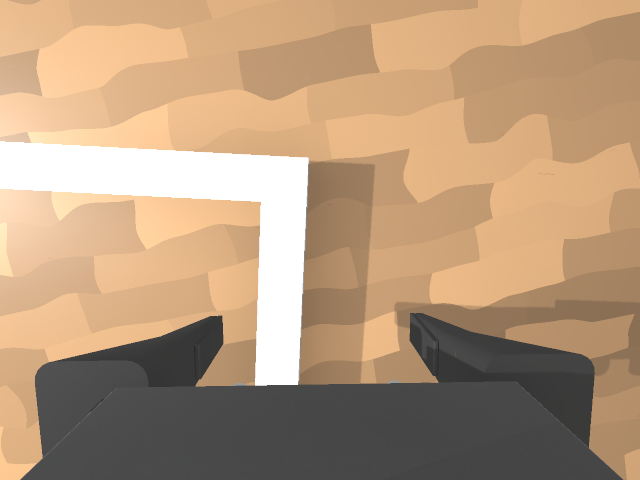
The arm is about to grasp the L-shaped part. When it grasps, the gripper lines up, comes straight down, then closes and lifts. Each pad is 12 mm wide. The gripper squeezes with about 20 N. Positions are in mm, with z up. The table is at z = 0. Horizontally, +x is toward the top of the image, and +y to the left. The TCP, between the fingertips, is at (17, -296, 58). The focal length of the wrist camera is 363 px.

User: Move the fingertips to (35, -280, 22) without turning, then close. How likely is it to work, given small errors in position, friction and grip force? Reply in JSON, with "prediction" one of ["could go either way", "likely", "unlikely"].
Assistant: {"prediction": "could go either way"}
